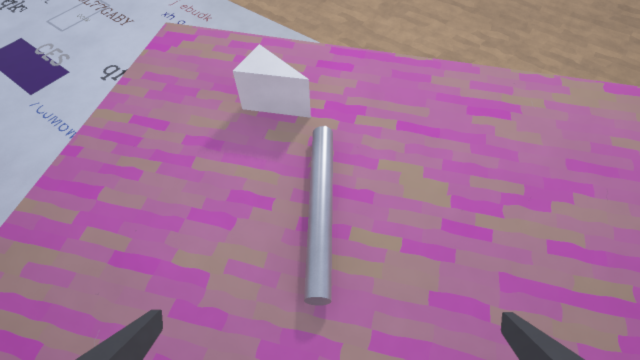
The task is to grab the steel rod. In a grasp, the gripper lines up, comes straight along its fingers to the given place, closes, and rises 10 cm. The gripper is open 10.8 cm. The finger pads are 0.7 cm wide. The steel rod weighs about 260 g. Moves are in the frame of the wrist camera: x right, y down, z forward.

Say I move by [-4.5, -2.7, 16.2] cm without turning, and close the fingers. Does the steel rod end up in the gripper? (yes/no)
yes

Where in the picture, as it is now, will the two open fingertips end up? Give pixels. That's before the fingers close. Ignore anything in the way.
[190, 204] and [336, 204]

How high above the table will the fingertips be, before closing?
1.0 cm

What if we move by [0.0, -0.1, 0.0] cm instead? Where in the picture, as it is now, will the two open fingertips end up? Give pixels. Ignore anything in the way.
[162, 314] and [501, 317]

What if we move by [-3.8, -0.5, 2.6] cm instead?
[93, 280] and [371, 282]

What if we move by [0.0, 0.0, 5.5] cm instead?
[210, 276] and [445, 277]

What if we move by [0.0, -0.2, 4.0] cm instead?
[200, 279] and [456, 280]

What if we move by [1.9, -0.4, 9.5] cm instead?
[263, 251] and [455, 252]

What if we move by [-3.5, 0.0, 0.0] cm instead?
[52, 318] and [389, 321]

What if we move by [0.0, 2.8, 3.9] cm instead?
[200, 352] and [457, 354]
